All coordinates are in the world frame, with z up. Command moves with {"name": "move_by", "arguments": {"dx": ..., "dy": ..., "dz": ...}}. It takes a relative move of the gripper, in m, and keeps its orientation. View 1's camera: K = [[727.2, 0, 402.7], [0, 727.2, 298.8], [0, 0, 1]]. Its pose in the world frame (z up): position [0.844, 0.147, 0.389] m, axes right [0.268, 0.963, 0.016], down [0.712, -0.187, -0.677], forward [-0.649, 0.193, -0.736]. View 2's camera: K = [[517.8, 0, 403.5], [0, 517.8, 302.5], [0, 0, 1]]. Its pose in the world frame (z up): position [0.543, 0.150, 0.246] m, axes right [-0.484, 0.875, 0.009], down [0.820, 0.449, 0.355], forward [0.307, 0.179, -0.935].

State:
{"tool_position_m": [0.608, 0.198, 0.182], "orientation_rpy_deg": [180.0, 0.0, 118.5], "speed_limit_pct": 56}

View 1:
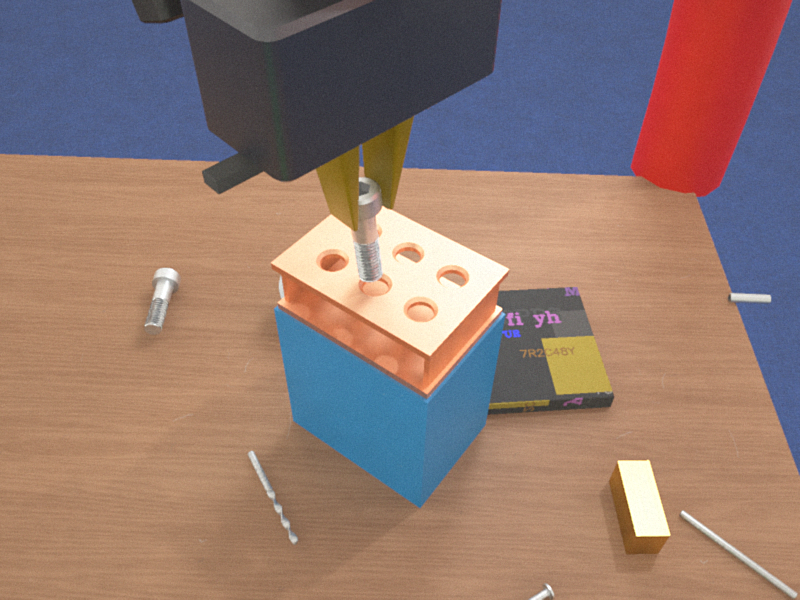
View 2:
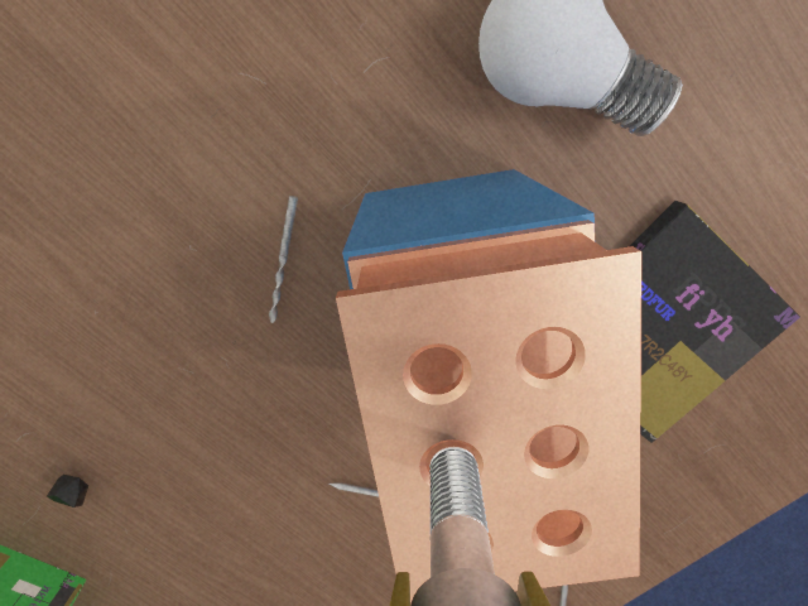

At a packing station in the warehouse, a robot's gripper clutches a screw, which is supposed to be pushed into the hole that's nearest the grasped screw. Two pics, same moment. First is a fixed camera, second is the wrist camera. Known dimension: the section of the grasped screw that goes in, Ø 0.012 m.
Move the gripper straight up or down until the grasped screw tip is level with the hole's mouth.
{"name": "move_by", "arguments": {"dx": 0.000, "dy": 0.000, "dz": -0.004}}
